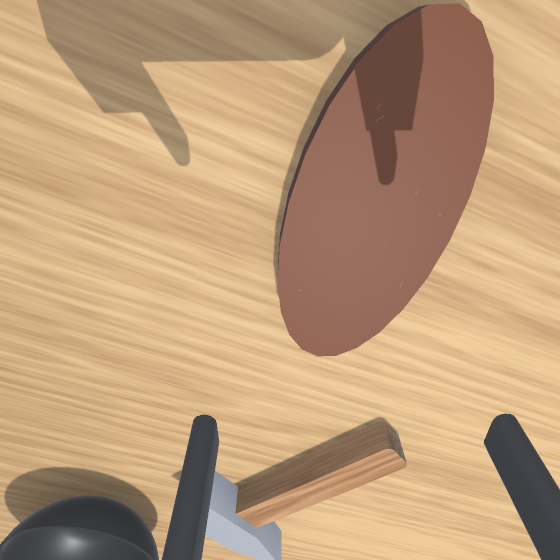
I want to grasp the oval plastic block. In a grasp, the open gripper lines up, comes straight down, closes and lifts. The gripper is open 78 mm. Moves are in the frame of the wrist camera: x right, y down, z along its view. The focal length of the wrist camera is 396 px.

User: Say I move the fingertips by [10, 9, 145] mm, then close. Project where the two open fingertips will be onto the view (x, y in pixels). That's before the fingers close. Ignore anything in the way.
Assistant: [267, 360] and [385, 360]

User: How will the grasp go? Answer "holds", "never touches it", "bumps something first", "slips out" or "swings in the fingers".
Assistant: never touches it

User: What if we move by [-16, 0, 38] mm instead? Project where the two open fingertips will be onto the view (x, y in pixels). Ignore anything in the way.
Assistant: [192, 393] and [394, 392]

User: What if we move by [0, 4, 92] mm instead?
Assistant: [245, 371] and [394, 371]

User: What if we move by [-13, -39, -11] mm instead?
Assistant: [164, 299] and [460, 298]

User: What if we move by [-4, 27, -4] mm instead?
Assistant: [202, 533] and [481, 533]

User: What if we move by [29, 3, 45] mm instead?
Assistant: [308, 394] and [500, 394]
